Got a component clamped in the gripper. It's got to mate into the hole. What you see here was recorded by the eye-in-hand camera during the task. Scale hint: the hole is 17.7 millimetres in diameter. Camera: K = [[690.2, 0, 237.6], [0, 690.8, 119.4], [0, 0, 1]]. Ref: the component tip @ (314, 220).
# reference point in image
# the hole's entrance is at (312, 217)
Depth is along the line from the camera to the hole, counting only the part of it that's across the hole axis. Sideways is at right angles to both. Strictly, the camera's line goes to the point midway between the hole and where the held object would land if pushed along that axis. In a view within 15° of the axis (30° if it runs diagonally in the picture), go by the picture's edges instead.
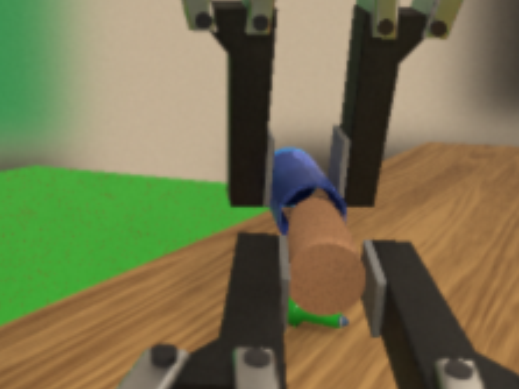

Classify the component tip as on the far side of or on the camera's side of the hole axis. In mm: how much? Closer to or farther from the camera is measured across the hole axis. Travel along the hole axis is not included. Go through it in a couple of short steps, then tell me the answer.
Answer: Tip at (314, 220), hole at (312, 217)
Gap along the axis ≈ 2.6 mm
Pushed straight in, it lands at (312, 217)
Its miss has a component of 0.2 px away from the camera
Scale that way ≈ 3.3 px/mm
Offset = 0.2 / 3.3 = 0.1 mm
Answer: Far side, 0.1 mm
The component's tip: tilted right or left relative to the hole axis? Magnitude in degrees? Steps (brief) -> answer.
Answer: Tip at (314, 220)
30 mm back along its center line: (324, 271)
If it were straight, that would be at (342, 267)
The difference has a component of 18.2 px left
At about 4.26 px/mm, that's 18.2 / 4.26 = 4.3 mm
Its tail end leans asin(4.3 / 30) = 8° that way, so its tip points right
Answer: Right, 8°
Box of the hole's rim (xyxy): [281, 187, 343, 246]
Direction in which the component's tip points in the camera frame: [0.03, -0.26, 0.97]
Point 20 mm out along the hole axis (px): (329, 245)
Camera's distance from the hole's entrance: 19.7 cm
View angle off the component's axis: 24°
